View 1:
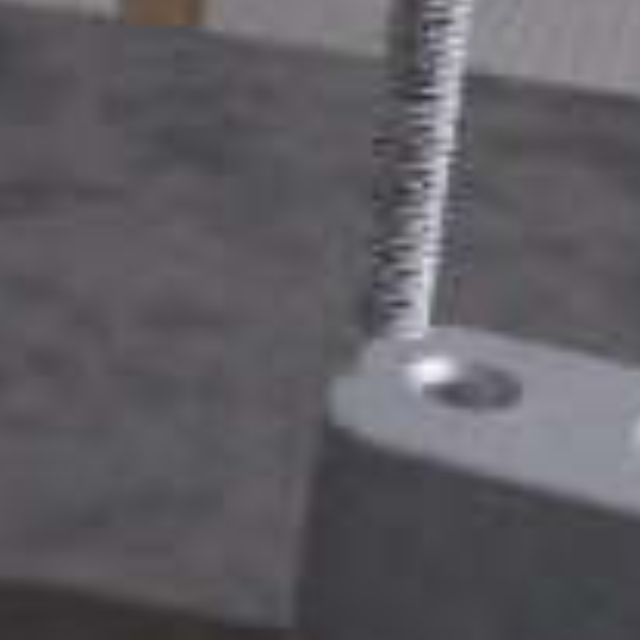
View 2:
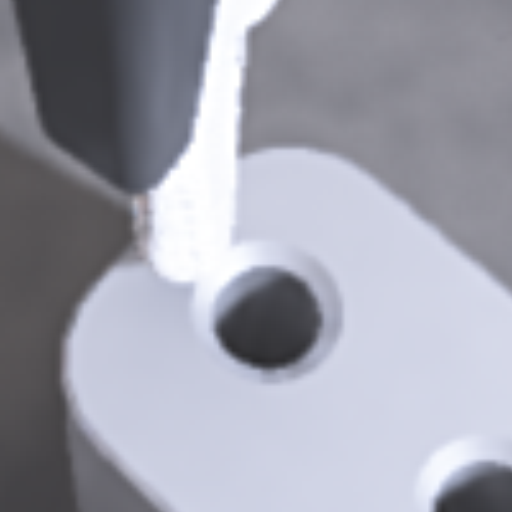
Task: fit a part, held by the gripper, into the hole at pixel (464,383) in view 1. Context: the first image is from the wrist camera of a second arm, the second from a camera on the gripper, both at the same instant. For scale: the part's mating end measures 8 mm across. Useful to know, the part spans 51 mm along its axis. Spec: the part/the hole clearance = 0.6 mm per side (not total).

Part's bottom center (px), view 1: (389, 326)
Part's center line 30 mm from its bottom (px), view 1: (425, 39)
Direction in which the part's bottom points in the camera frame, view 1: [-0.05, 0.92, 0.39]
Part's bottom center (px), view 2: (181, 237)
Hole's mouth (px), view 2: (267, 310)
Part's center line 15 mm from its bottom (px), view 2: (182, 161)
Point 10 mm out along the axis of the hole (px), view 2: (275, 267)
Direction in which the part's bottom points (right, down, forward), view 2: [0.07, 0.44, 0.89]
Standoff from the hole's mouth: 4.9 mm
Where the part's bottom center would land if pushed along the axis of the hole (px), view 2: (180, 259)
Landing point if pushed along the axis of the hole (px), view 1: (382, 370)

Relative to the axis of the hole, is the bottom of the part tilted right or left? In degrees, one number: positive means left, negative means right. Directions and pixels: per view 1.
-1

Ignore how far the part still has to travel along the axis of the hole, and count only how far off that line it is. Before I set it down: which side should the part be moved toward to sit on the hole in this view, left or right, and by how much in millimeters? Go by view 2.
Right, 7.6 millimeters

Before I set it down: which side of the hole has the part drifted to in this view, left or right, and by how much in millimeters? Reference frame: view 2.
Left, 7.6 millimeters

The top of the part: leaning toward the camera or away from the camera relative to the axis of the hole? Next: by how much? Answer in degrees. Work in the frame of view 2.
0°
